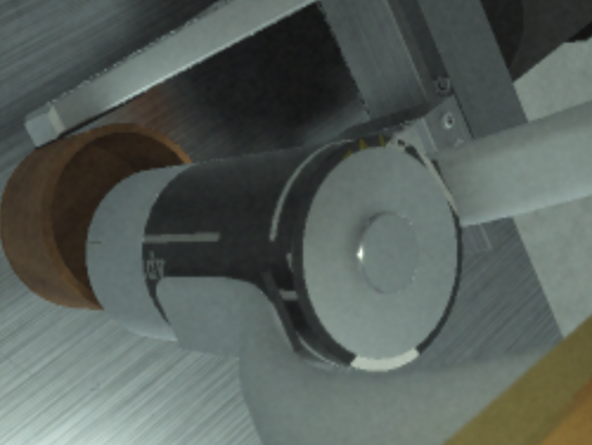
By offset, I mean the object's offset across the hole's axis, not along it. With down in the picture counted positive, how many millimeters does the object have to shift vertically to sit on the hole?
-7.5 mm
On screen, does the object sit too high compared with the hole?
No
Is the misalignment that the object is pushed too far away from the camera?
Yes
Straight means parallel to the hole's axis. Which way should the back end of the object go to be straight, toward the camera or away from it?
Toward the camera, by 2°.
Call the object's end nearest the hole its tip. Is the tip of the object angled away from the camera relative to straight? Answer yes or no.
no
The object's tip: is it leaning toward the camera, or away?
toward
